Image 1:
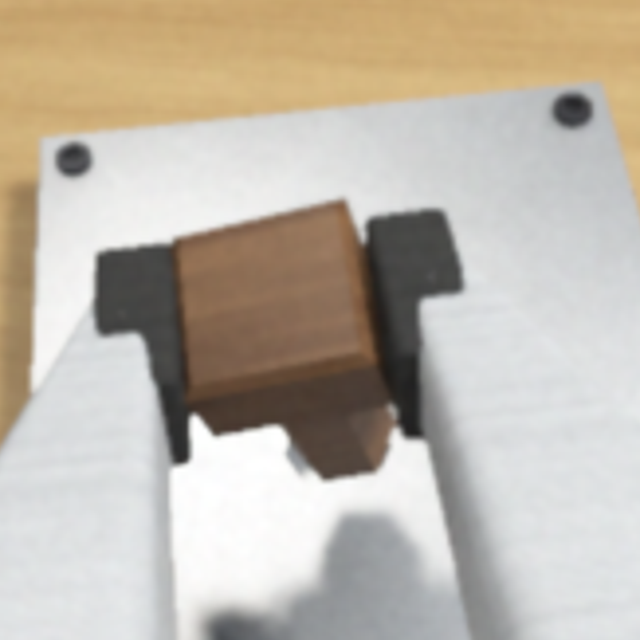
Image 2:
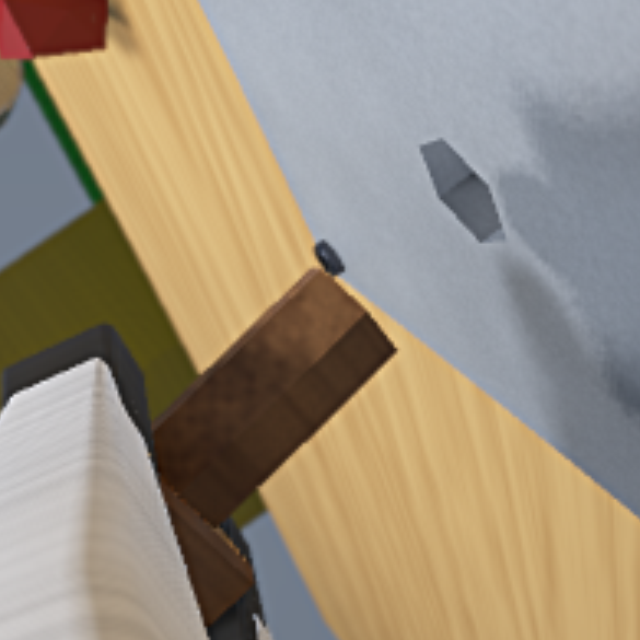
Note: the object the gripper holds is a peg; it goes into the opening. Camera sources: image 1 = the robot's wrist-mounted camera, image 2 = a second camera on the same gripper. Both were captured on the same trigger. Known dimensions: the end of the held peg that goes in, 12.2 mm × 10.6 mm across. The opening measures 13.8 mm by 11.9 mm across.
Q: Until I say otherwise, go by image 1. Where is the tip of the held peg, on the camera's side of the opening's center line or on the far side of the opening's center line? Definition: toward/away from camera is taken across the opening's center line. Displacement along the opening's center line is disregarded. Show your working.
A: Image 1: tip at [342, 433], opening at [337, 450]
Image 2: tip at [353, 308], opening at [462, 192]
Let g be the gap along the axis, d the offset away from image 1's camera, and s the offset to the right in image 1
s ≈ 0.8 mm
In image 1 it looks 1.8 mm out along the axis: 0.38 g + 0.93 d - 0.01 s = 1.8
In image 2 it looks 14.7 mm out along the axis: 0.94 g + 0.26 d - 0.24 s = 14.7
Solving: g = 17.3 mm, d = -5.1 mm
So: Camera's side
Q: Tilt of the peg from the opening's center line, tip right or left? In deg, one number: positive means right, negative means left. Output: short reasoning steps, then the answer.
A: Tip at [342, 433]
30 mm back along its center line: [276, 315]
If it were straight, that would be at [336, 302]
The difference has a component of 60.5 px left
At about 10.93 px/mm, that's 60.5 / 10.93 = 5.5 mm
Its back end leans asin(5.5 / 30) = 11° that way, so its tip points right
So: 11
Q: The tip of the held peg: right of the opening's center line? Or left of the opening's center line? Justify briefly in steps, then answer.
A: Tip at [342, 433], opening at [337, 450]
Gap along the axis ≈ 17.4 mm
Pushed straight in, it lands at [345, 490]
Its miss has a component of 6.3 px right
Scale that way ≈ 8.23 px/mm
Offset = 6.3 / 8.23 = 0.8 mm
So: Right
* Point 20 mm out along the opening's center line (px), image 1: [333, 380]
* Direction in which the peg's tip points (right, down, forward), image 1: [0.31, 0.53, 0.79]
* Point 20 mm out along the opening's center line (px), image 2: [306, 305]
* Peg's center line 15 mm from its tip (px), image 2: [240, 420]
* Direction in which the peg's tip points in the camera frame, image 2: [0.71, -0.70, -0.07]
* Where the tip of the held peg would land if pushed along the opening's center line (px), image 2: [492, 207]
